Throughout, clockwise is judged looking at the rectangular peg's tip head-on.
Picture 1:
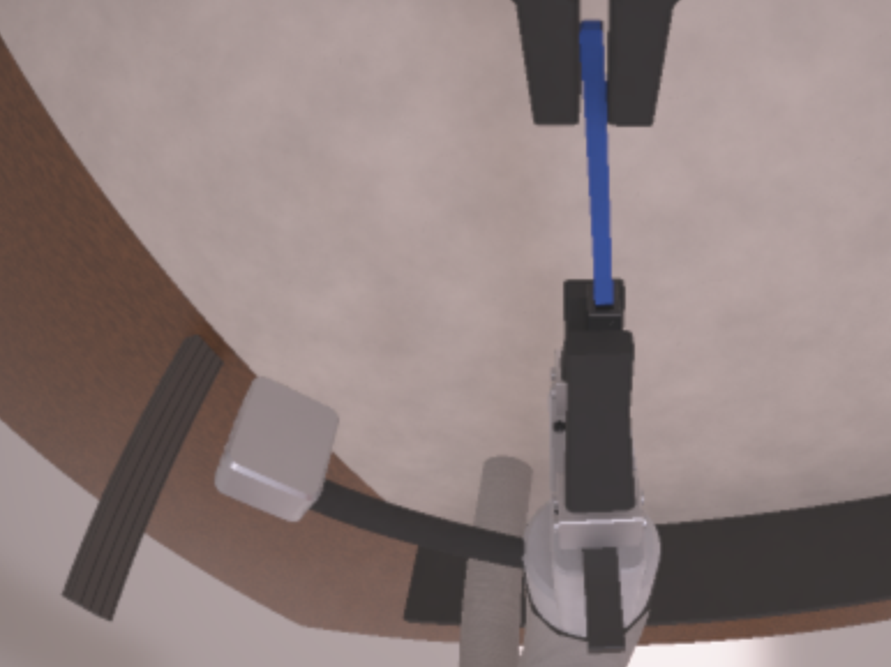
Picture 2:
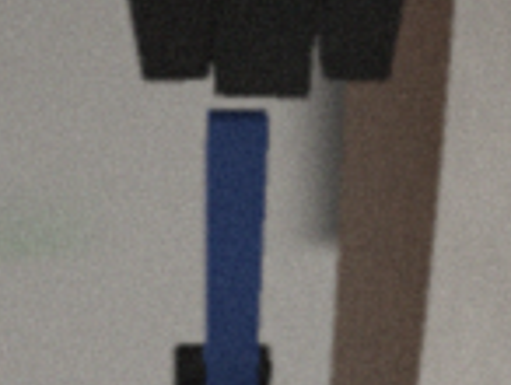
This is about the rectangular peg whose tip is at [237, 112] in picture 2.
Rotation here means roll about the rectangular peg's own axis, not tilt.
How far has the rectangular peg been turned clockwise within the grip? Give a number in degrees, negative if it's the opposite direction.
0
